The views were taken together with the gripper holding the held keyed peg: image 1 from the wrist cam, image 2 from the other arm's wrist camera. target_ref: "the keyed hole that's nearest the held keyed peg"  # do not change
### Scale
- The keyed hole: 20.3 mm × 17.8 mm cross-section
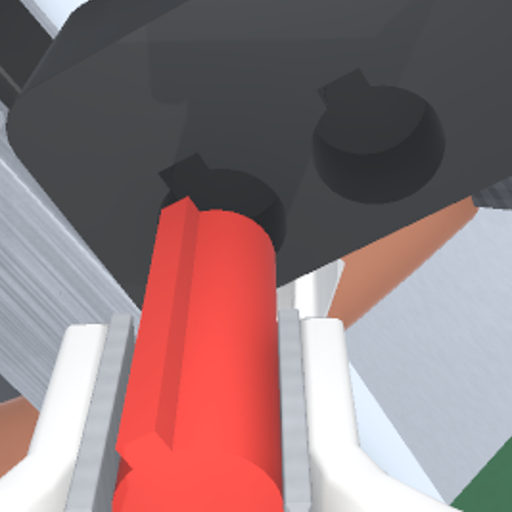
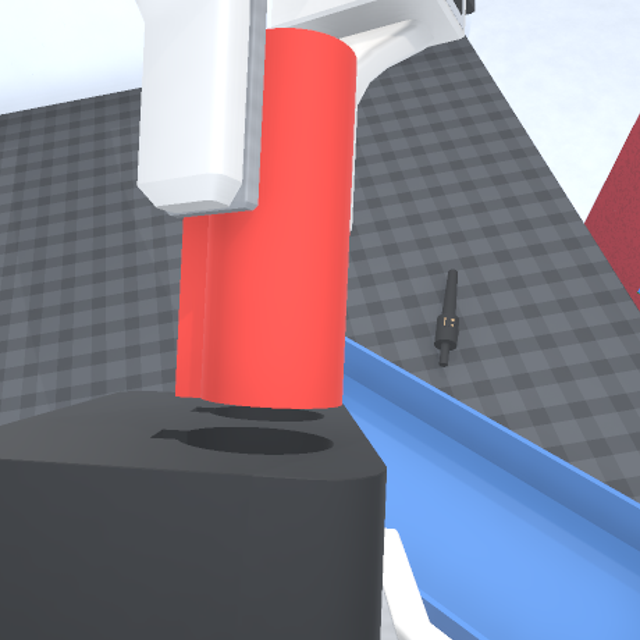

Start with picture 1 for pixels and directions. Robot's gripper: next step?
Move the held keyed peg 2.3 mm toward the viewer. Then slide it straight in.
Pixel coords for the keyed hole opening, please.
[222, 225]
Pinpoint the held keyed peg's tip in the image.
[216, 259]
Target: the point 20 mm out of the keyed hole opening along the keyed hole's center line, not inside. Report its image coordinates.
[214, 325]
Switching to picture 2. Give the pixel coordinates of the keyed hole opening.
[255, 439]
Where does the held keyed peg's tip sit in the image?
[270, 399]
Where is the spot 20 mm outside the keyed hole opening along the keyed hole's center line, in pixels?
[262, 262]
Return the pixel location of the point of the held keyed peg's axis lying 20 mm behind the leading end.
[278, 219]
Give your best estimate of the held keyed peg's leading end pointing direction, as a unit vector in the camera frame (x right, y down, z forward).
[-0.05, 1.00, -0.01]
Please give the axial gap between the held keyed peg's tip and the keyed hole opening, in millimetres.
4.7
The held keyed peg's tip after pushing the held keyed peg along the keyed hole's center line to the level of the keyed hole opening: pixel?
[269, 442]
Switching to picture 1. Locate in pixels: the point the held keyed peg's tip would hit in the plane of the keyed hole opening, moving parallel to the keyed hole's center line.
[218, 239]
